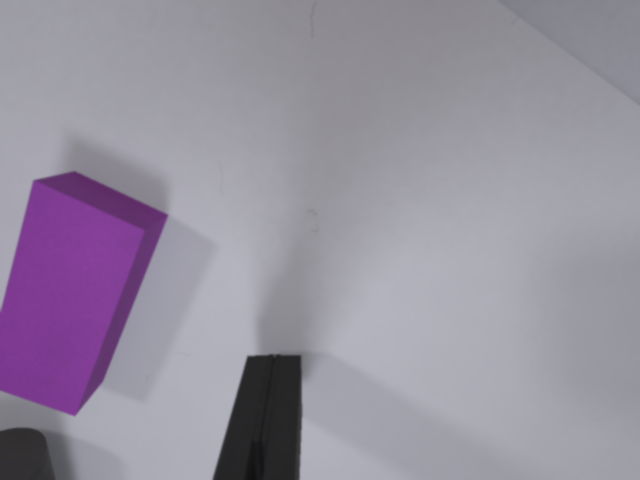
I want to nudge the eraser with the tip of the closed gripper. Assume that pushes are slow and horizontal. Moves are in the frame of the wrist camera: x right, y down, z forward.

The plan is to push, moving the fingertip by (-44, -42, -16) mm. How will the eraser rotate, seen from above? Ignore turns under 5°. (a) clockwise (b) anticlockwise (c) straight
b

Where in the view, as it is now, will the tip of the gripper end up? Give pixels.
(65, 219)

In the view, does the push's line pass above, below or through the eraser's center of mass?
Above it

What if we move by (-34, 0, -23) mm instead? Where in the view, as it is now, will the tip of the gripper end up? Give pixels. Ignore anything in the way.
(84, 434)
